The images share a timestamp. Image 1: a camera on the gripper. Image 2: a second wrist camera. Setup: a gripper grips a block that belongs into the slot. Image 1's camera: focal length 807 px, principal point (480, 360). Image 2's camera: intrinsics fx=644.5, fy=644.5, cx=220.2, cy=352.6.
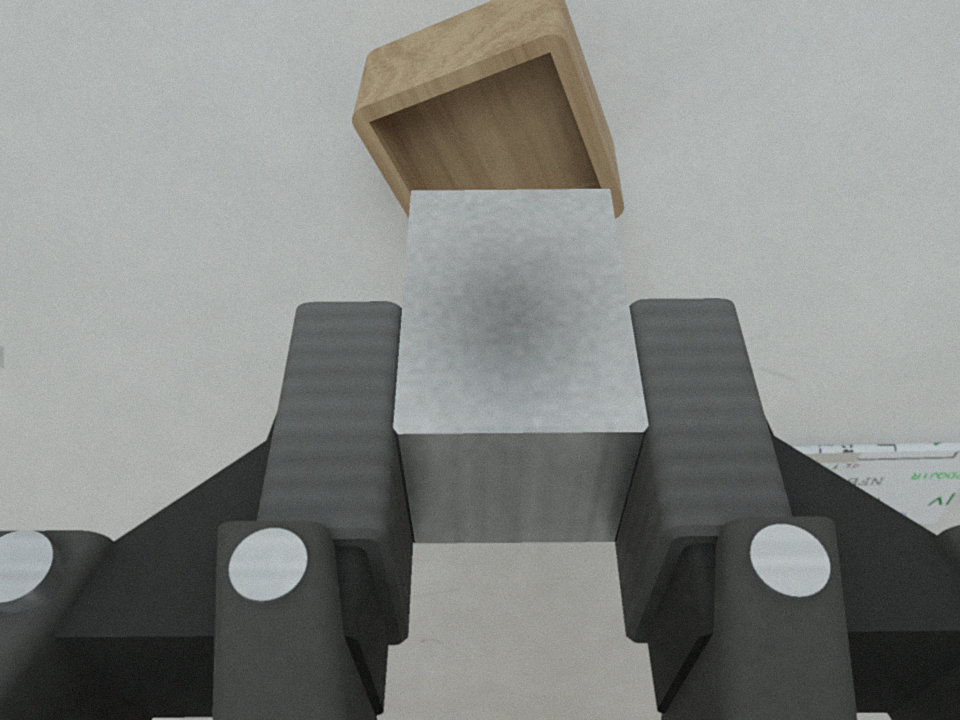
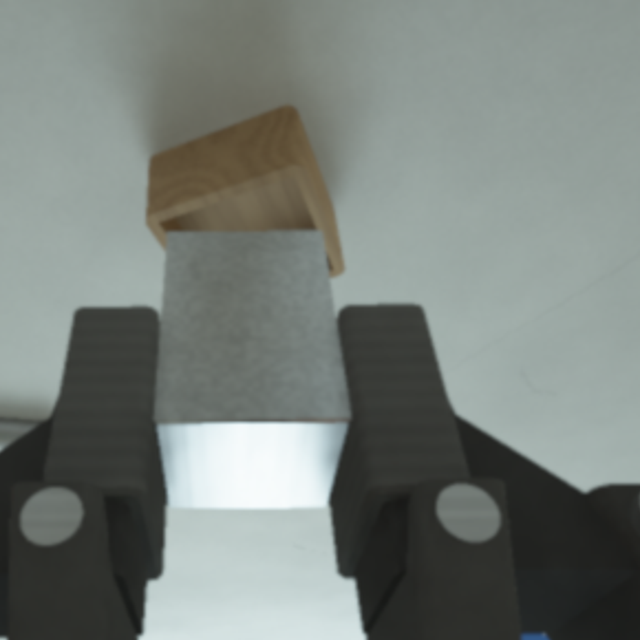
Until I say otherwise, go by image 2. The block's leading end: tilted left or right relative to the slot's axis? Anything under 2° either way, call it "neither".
neither

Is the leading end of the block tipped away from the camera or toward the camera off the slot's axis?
away

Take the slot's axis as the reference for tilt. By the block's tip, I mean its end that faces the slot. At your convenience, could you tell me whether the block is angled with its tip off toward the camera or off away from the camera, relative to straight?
Away

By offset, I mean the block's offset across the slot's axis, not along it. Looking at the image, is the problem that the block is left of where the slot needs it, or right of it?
It's left of it.

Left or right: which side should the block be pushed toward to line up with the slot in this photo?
right

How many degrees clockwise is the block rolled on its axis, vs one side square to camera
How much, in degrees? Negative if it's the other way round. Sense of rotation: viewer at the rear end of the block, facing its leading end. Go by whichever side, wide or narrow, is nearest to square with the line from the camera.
3

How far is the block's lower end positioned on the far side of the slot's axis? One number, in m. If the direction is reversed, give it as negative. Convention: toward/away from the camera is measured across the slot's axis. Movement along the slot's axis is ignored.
-0.004

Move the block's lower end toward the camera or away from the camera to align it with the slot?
away

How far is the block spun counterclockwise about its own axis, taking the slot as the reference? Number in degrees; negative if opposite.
-22

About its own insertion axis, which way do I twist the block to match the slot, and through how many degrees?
Counterclockwise, through 22 degrees.
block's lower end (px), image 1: (508, 259)
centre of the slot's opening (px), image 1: (493, 166)
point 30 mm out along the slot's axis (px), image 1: (490, 389)
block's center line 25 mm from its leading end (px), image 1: (517, 484)
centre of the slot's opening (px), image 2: (250, 247)
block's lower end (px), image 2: (243, 284)
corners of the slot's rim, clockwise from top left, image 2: (158, 222), (294, 175), (333, 269), (214, 304)
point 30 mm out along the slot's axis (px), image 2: (264, 443)
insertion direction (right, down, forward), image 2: [-0.03, -0.82, 0.57]
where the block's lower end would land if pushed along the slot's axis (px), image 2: (239, 227)
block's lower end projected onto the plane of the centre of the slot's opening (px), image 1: (508, 197)

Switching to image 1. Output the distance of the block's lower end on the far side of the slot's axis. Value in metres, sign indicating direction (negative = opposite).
0.004

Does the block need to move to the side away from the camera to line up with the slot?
No
